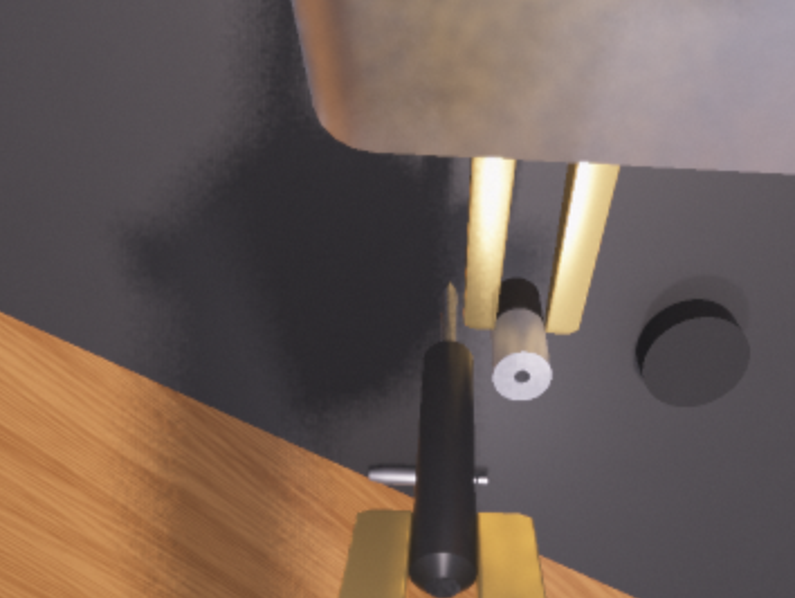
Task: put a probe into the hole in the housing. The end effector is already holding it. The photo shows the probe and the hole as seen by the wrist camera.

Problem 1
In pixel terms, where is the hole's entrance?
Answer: (522, 377)
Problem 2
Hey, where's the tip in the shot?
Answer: (450, 283)
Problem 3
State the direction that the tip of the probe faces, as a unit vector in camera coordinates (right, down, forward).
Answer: [0.05, -0.69, 0.72]
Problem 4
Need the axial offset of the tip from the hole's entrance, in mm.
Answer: 2.4 mm
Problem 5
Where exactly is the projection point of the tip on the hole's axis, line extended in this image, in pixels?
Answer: (522, 383)
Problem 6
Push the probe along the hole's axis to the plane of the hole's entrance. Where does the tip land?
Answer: (450, 277)
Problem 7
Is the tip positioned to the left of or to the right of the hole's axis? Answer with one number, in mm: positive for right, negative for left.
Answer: -13.3
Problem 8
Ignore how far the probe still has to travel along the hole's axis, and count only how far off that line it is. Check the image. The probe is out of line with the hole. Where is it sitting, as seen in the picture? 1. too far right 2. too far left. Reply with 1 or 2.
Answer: 2
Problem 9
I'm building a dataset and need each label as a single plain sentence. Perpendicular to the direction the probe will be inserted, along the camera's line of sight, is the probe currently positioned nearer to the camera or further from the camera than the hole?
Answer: It is positioned nearer to the camera.
